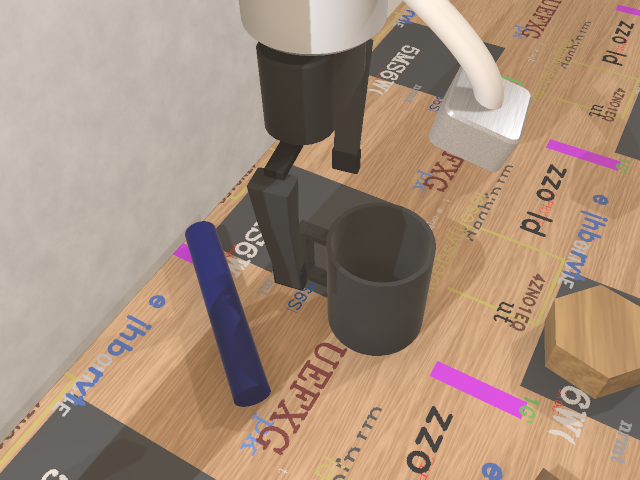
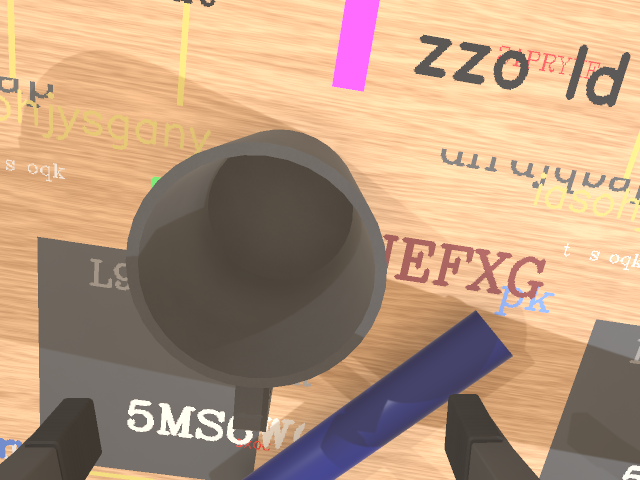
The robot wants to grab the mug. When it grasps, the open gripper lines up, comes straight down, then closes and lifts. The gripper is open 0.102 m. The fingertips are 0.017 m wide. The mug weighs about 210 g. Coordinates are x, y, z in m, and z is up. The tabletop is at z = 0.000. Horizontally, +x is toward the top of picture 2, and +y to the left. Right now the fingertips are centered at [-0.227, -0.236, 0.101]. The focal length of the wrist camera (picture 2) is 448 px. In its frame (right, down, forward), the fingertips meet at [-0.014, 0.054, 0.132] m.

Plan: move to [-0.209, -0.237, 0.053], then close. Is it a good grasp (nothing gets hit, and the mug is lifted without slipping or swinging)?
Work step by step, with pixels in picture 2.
Open fingertips: [154, 303] and [419, 300]
Their height above the table: 0.053 m
Way in: clear.
The fingers overlap it by 0.036 m from their tips.
Width at the pads: 0.066 m
Once gripped, the pads press on it about 30° from head-on.
Weight: about 210 g
Center of mass: [272, 244], 0.020 m horizontally from the middle of where it's gripped
The pads can hold that.
Answer: Yes
